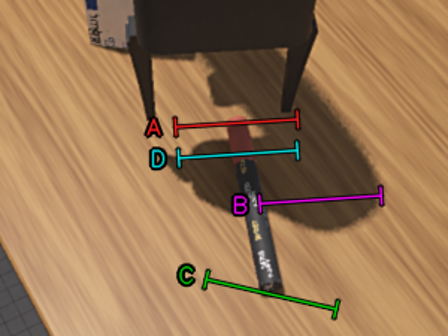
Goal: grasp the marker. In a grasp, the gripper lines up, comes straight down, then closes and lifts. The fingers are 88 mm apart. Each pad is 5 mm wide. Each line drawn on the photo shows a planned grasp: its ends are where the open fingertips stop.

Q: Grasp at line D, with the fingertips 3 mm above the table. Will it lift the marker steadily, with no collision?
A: Yes.
